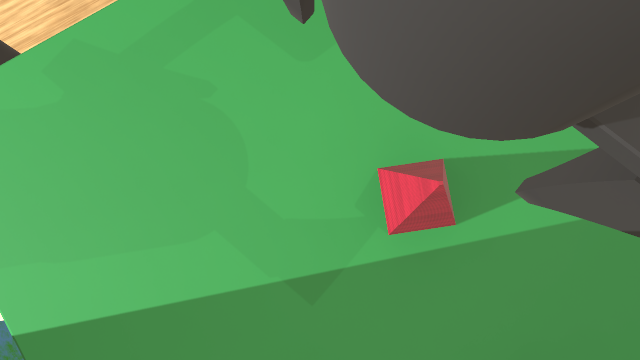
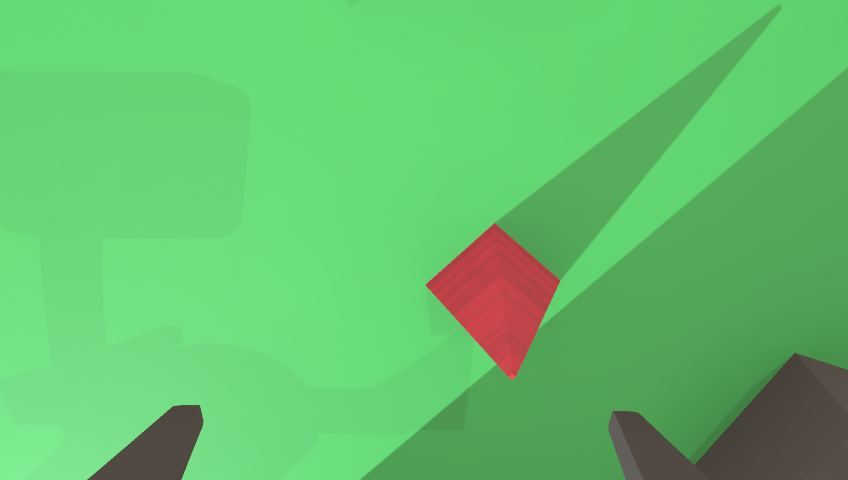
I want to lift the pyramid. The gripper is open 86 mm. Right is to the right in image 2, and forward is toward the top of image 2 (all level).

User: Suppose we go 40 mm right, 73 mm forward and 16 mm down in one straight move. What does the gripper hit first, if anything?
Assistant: Nothing
